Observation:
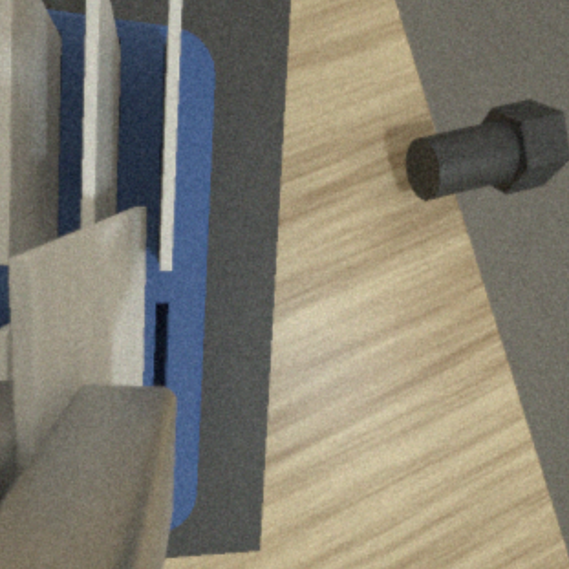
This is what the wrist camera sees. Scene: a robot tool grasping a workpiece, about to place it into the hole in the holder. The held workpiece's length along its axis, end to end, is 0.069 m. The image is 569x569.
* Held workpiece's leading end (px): (139, 324)
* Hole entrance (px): (158, 403)
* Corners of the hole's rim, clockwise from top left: (155, 302), (168, 302), (160, 501), (148, 501)
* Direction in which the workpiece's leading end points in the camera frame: [-0.06, -0.22, 0.97]
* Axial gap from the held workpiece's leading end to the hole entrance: 18.2 mm
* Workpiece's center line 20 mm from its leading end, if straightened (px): (135, 342)
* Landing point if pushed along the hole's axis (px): (141, 313)
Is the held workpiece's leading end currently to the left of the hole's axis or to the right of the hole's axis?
Left
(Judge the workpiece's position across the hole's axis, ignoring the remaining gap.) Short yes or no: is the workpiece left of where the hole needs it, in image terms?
Yes
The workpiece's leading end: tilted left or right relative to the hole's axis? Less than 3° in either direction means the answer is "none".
Right
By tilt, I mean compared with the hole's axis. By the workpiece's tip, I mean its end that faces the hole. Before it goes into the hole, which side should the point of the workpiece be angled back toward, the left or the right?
It should be angled back toward the left.
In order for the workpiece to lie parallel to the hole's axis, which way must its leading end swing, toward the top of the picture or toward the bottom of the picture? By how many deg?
7.3° down
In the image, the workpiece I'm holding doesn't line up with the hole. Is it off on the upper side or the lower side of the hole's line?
upper
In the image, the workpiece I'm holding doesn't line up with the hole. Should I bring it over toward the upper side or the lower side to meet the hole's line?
lower
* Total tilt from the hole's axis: 10.7°
